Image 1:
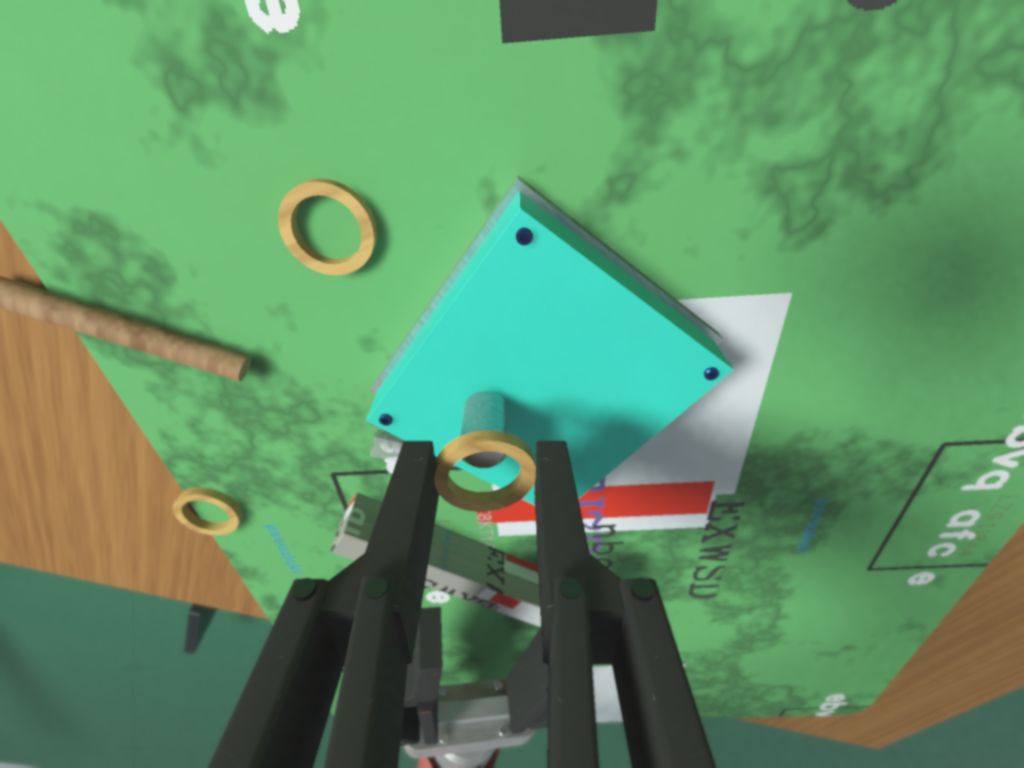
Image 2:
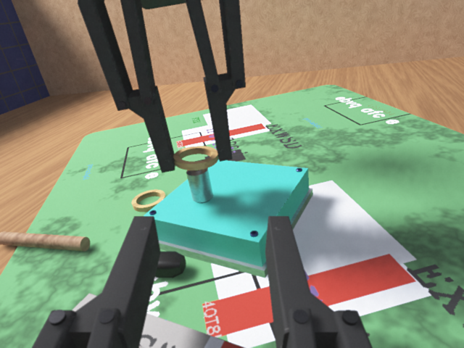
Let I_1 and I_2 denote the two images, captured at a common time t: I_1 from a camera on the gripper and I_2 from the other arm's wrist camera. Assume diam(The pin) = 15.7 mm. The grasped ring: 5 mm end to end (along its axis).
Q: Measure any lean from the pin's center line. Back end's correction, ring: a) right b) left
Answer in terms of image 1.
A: b
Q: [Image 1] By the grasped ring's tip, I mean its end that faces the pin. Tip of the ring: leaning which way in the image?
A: Left
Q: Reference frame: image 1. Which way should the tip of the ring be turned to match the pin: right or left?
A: Right
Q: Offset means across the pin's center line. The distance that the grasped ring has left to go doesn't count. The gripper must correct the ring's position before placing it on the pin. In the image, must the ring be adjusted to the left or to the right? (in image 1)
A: To the left
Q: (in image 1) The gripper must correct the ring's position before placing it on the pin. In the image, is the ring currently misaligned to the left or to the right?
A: To the right
